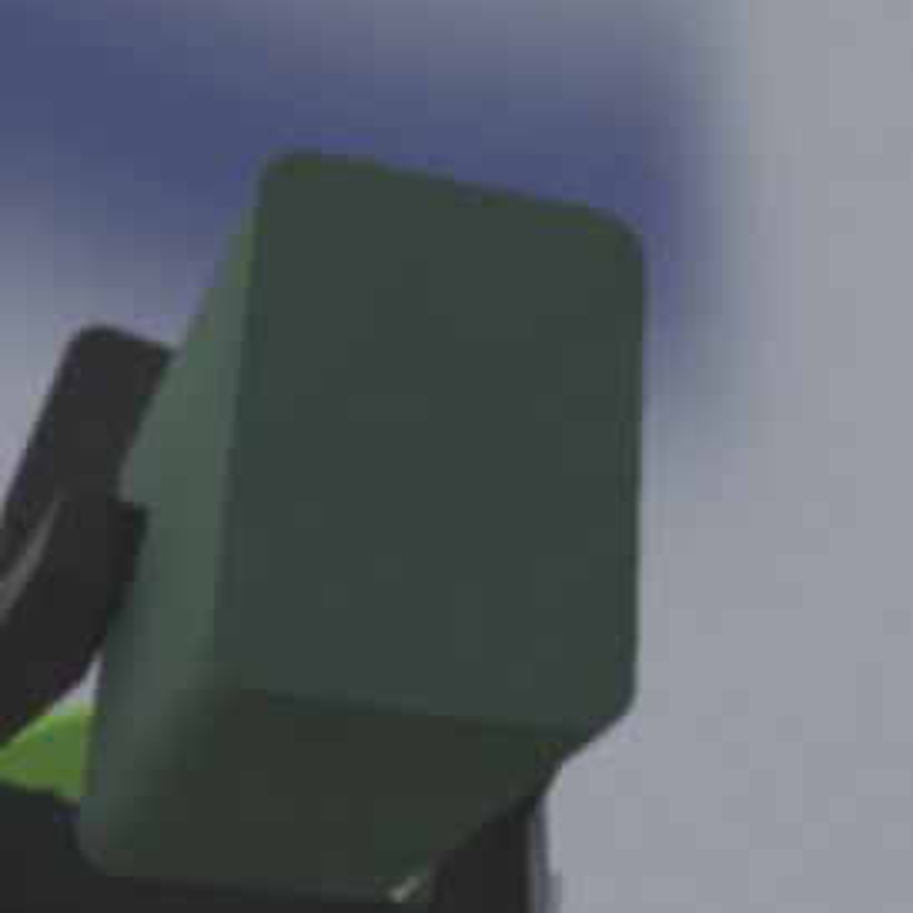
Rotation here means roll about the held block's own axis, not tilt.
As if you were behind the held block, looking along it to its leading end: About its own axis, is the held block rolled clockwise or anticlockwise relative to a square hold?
Clockwise
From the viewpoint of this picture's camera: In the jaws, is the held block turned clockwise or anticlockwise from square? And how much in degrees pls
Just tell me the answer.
Anticlockwise, 11 degrees
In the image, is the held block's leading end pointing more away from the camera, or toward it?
Toward
